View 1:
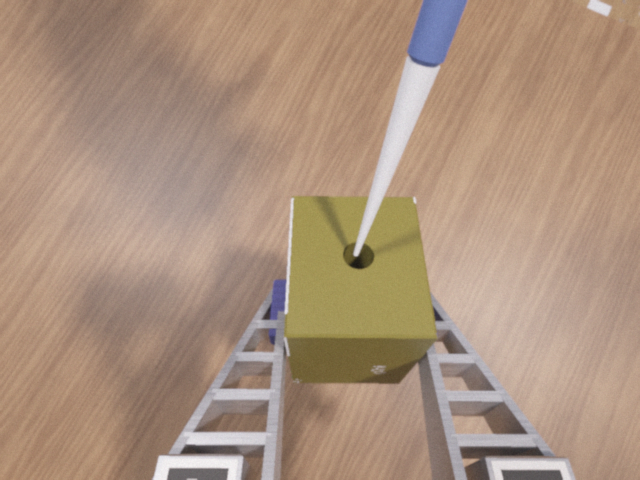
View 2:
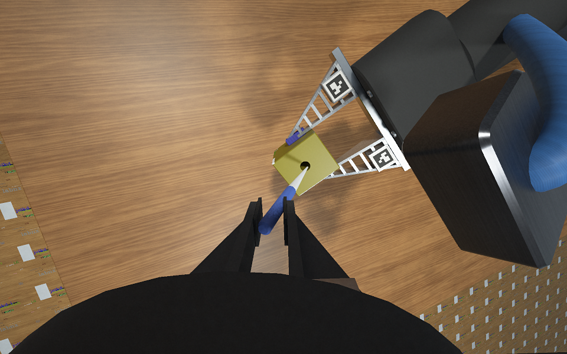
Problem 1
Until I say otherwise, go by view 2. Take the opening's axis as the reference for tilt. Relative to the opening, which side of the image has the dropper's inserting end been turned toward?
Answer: Right
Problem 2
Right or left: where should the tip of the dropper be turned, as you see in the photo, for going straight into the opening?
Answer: left
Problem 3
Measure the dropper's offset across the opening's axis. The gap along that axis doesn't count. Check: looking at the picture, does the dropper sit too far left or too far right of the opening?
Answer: Too far right
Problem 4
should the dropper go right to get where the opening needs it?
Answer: no
